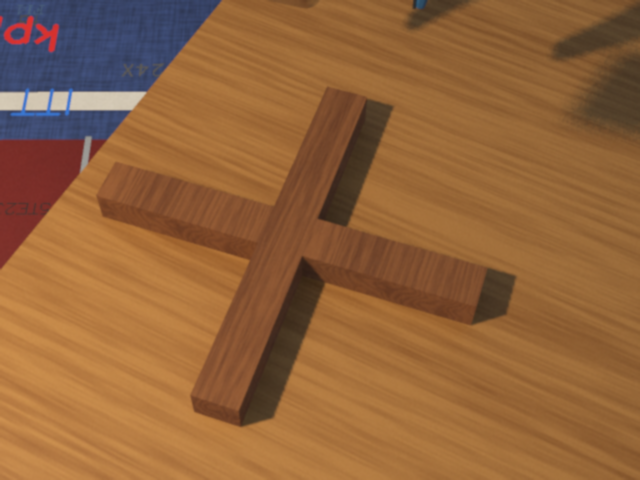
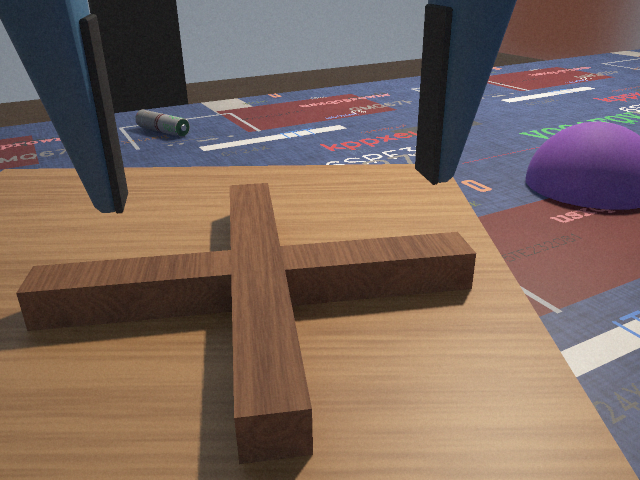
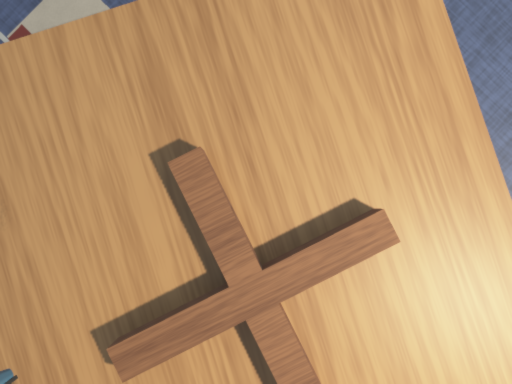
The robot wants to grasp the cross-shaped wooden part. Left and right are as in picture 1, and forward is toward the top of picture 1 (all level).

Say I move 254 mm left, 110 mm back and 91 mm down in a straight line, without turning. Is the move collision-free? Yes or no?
No
